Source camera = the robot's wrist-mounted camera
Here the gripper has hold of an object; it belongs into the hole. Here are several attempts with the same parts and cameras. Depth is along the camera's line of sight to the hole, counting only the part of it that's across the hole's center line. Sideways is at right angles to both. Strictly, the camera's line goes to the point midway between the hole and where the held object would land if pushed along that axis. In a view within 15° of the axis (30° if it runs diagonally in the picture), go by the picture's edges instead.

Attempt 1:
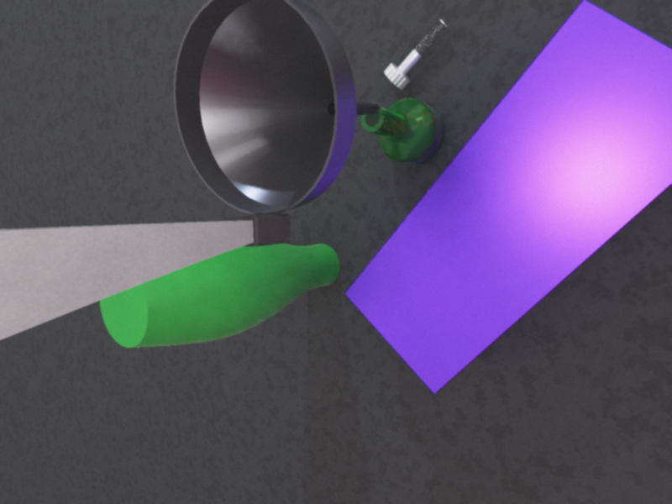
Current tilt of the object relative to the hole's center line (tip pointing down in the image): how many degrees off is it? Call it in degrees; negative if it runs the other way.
-10
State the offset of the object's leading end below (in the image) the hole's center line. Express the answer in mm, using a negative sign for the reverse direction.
-4.4
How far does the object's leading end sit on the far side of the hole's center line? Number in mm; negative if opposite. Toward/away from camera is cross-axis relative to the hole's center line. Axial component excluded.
-0.6
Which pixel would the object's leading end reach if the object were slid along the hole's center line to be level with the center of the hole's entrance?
(376, 109)
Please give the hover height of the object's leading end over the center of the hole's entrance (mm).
2.5 mm

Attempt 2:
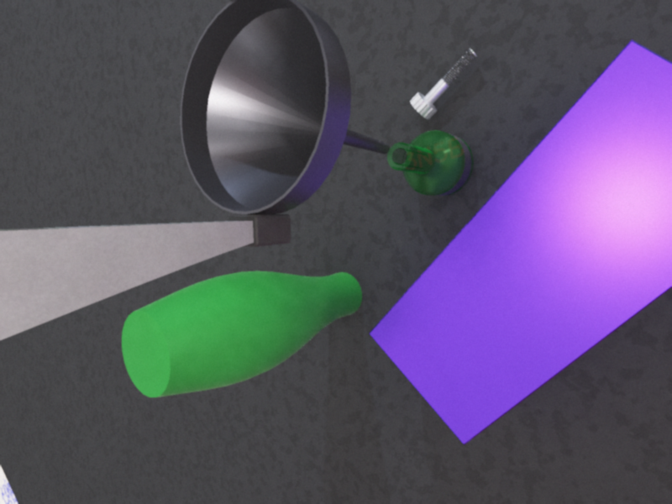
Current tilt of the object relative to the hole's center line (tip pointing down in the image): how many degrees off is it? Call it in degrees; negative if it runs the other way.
2
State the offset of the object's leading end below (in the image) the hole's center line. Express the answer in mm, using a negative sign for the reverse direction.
-2.0
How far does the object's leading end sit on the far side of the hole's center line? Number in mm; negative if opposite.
8.0
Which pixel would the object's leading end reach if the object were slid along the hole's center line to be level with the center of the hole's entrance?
(385, 148)
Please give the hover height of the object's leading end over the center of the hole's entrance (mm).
0.2 mm

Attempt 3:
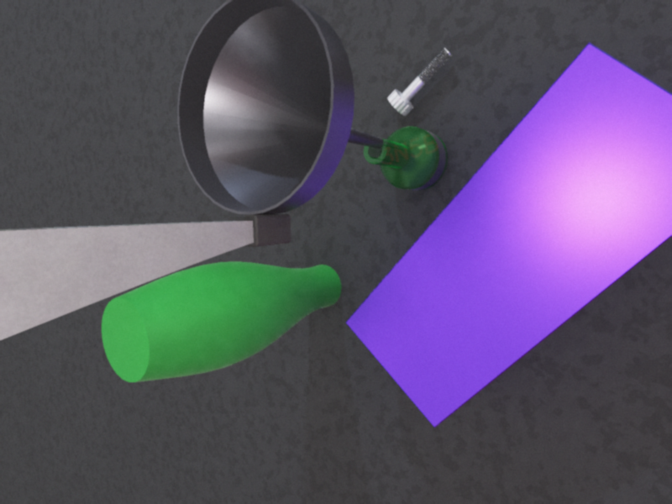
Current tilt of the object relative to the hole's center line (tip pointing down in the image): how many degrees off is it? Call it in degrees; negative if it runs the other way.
0
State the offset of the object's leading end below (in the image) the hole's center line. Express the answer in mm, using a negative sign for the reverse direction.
-3.7
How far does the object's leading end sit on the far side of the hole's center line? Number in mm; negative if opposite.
-1.1
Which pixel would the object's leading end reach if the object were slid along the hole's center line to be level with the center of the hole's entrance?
(379, 143)
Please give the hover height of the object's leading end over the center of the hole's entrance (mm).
0.1 mm

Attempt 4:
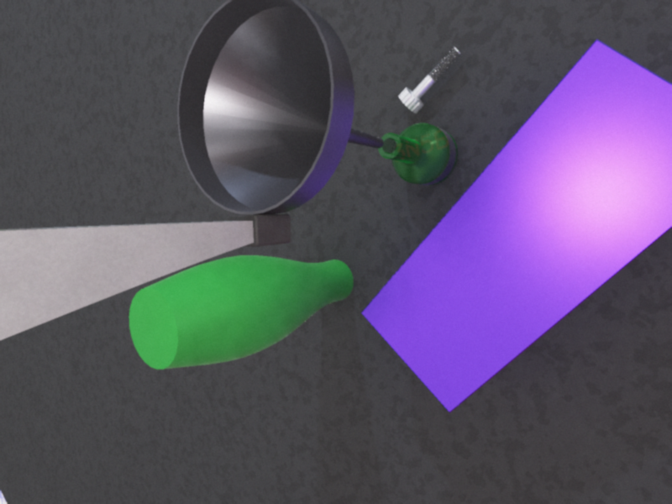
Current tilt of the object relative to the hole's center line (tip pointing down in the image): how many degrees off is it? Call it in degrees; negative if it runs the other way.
0
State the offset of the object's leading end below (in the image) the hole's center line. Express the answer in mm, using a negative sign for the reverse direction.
0.0
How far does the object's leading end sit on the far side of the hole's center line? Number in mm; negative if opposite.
0.0
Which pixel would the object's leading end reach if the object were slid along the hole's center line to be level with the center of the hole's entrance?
(389, 145)
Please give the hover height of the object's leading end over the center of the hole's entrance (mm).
10.7 mm

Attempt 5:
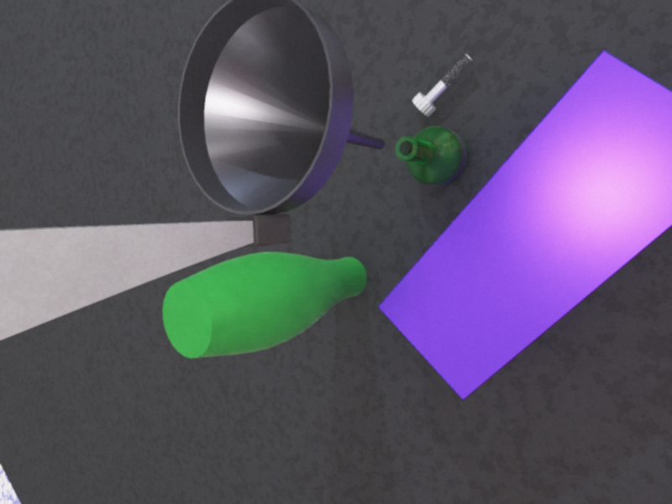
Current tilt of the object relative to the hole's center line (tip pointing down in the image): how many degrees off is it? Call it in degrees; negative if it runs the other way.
0
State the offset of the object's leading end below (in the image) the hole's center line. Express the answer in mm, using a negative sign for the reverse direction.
1.3
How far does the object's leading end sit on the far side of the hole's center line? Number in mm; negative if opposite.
0.7
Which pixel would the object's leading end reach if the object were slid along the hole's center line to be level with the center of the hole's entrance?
(404, 150)
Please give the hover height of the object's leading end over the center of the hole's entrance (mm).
26.0 mm

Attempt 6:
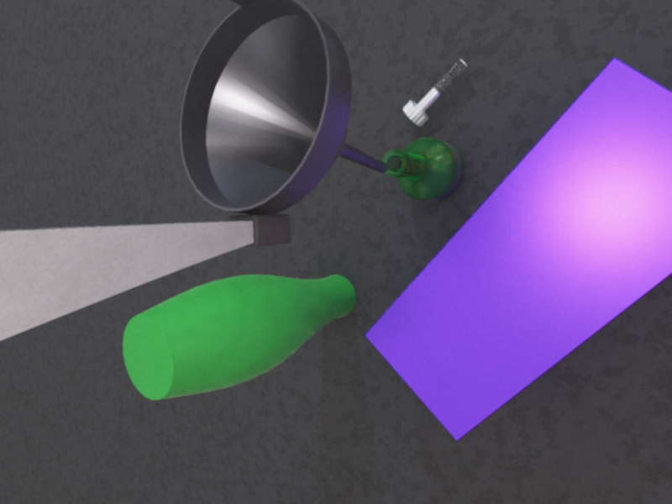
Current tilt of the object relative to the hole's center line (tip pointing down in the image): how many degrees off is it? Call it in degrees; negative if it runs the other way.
8
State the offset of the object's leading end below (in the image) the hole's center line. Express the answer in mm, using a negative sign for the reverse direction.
2.8
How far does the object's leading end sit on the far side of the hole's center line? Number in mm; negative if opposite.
2.3
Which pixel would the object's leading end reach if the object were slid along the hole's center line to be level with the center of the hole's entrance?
(388, 168)
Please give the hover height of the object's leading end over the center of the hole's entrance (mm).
4.9 mm

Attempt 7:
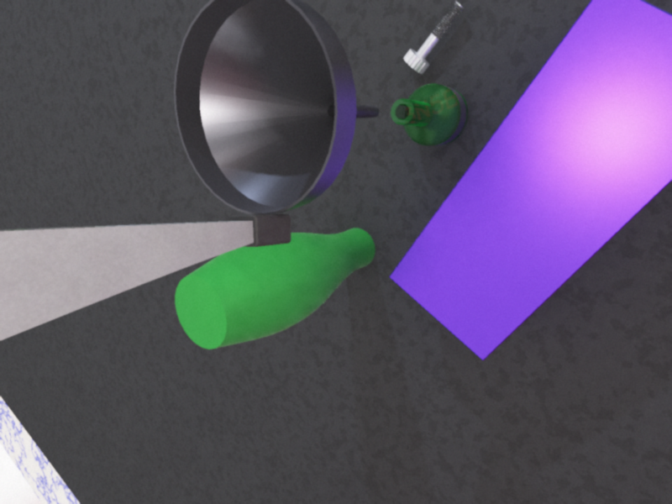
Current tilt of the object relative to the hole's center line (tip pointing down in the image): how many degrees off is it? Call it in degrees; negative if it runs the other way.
-2
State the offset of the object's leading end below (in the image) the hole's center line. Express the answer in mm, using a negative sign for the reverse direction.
1.4
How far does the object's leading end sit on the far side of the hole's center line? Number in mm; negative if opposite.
4.4
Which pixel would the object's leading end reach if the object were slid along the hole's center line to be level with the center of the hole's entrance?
(393, 113)
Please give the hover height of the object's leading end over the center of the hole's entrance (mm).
19.8 mm

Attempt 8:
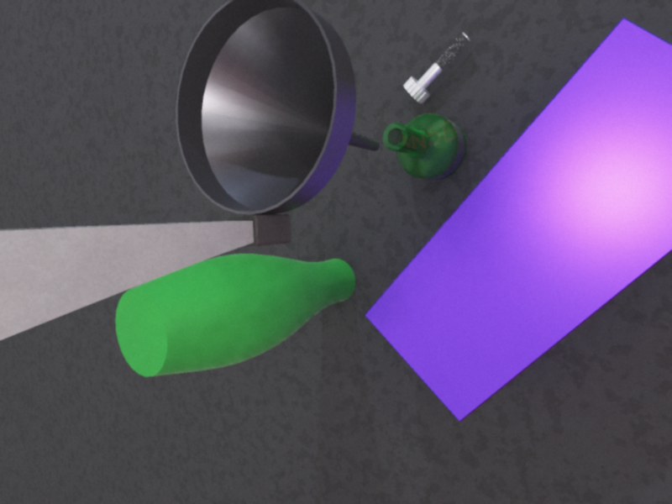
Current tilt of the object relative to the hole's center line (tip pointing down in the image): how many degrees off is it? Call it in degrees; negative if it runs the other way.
1
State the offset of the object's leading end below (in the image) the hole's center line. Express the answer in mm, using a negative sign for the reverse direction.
6.3
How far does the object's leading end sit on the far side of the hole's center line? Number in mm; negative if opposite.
8.2
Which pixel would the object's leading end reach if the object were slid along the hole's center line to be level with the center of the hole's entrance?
(375, 145)
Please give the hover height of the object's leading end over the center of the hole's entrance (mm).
0.7 mm
